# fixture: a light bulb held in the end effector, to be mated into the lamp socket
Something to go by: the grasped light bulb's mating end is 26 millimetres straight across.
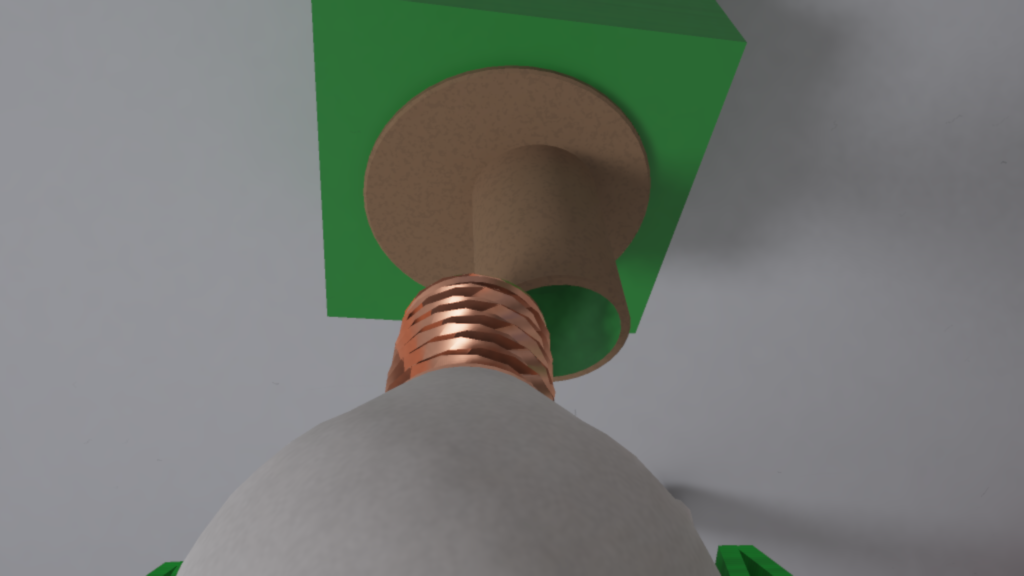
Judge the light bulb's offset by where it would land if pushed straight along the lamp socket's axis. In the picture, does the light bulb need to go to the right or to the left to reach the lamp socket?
It needs to go to the right.
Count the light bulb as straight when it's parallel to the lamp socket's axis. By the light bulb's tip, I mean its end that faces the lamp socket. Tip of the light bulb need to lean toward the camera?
Yes
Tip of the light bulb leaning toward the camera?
No
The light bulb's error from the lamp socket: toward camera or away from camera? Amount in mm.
Toward camera, 15.5 mm.
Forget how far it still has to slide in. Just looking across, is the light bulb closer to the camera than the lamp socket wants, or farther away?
closer
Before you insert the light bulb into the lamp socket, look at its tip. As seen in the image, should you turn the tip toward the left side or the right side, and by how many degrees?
The left side, 2 degrees
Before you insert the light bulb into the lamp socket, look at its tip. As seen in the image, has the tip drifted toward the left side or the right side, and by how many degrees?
The right side, 2 degrees
